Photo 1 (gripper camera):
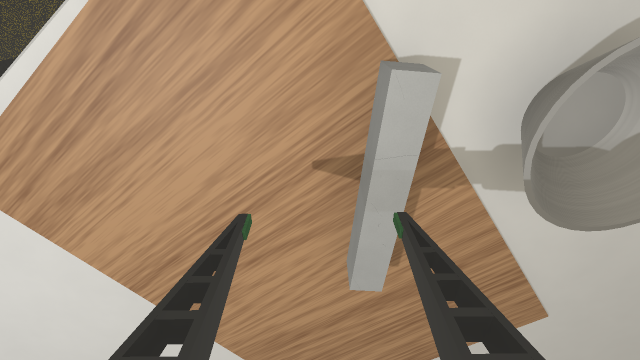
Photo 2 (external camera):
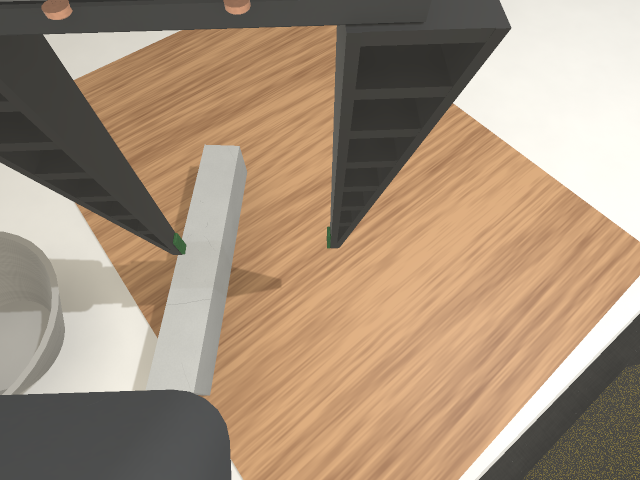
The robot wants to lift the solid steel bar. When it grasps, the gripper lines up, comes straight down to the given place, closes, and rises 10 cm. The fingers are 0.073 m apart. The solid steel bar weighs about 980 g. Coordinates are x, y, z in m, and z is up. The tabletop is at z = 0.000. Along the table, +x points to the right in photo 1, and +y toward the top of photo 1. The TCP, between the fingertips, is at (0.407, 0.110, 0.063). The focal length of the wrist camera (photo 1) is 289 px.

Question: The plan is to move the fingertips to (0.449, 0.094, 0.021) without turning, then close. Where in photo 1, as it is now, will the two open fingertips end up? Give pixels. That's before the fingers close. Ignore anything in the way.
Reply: (329, 198) and (439, 197)

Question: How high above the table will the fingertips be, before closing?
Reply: 0.021 m

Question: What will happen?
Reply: It's held firmly, and lifts cleanly.

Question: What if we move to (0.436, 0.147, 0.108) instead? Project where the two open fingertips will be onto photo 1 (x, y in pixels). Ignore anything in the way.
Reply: (302, 213) and (532, 210)

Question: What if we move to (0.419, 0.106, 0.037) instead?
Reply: (281, 197) and (403, 196)
